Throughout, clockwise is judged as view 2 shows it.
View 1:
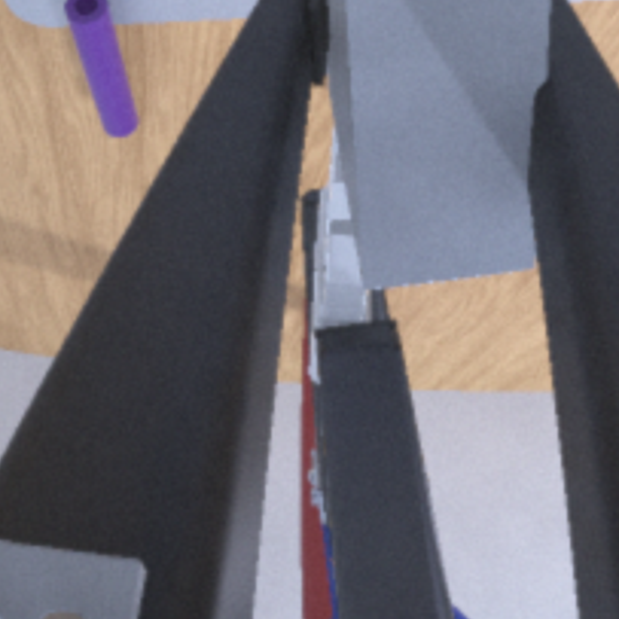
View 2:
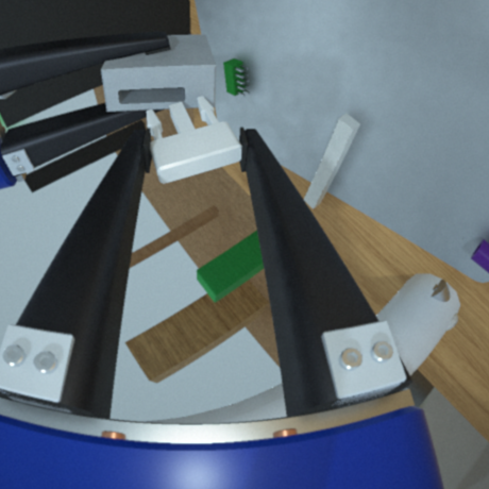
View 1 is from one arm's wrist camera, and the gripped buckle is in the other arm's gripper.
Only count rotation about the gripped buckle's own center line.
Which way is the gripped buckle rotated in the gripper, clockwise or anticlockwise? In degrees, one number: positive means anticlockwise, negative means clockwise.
5.8
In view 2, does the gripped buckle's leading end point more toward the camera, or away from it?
Away
